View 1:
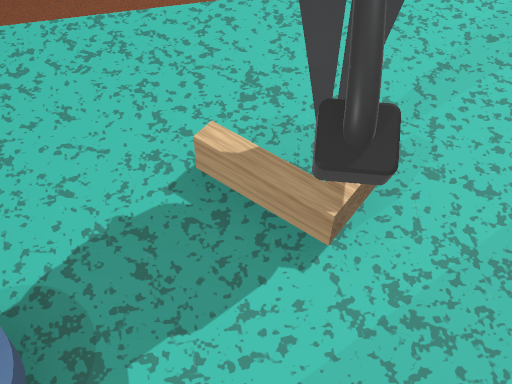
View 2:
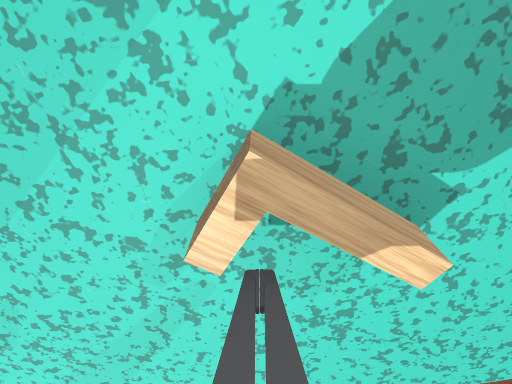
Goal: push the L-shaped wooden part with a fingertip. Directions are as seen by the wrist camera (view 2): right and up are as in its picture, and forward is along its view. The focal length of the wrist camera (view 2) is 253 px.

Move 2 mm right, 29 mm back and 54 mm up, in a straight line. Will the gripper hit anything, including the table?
Yes

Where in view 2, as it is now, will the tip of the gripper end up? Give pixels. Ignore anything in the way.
[265, 169]
